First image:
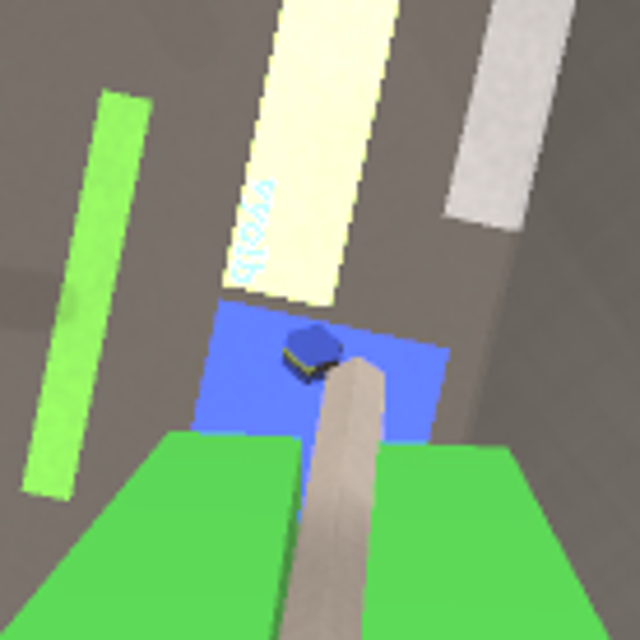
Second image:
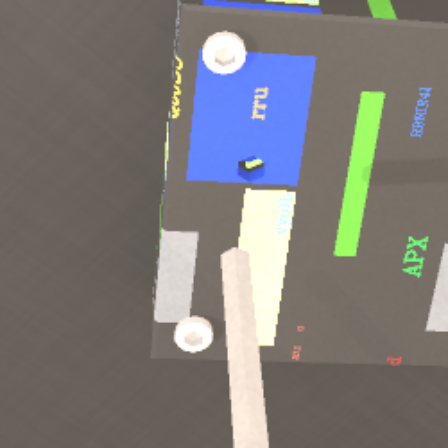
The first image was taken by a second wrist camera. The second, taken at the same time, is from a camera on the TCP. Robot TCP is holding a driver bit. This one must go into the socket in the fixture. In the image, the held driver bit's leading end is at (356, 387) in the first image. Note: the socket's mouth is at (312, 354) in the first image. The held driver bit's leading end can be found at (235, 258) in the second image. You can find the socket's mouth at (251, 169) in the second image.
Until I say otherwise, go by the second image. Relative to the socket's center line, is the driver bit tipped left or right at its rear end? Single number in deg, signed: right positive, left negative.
1
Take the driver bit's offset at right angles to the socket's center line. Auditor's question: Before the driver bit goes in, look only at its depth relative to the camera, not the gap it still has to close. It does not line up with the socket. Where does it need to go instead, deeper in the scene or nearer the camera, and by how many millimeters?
Nearer the camera, 2 mm
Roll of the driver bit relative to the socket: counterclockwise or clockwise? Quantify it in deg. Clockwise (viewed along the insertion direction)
counterclockwise, 10 degrees
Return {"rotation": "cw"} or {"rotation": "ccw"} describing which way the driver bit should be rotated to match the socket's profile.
{"rotation": "cw"}
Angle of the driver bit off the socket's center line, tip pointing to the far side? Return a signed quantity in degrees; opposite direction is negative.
-2
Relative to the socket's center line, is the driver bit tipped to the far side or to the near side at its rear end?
far side
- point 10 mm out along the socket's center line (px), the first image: (306, 397)
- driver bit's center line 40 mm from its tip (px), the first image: (328, 597)
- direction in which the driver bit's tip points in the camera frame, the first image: [-0.07, -0.22, 0.97]
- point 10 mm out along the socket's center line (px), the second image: (256, 216)
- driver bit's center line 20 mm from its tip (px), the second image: (246, 392)
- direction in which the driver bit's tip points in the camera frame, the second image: [-0.11, -0.46, 0.88]
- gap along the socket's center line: 15 mm
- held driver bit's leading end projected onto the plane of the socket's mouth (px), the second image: (230, 184)
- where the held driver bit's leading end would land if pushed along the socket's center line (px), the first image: (360, 324)
